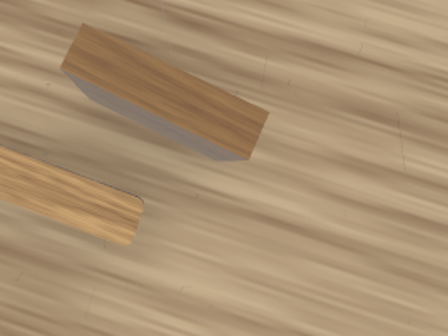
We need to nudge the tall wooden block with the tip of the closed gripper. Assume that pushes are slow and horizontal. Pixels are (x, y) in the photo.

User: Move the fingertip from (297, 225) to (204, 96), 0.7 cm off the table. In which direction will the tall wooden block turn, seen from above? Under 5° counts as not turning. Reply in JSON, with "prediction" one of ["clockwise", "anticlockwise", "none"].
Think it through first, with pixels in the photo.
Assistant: In the photo, it goes mostly up.
The center of mass is at (161, 104). Projected to the push's height, it's at (159, 113).
The push's line passes right of the center of mass.
Pushing up, right of the center of mass, turns it counterclockwise.
Answer: {"prediction": "anticlockwise"}
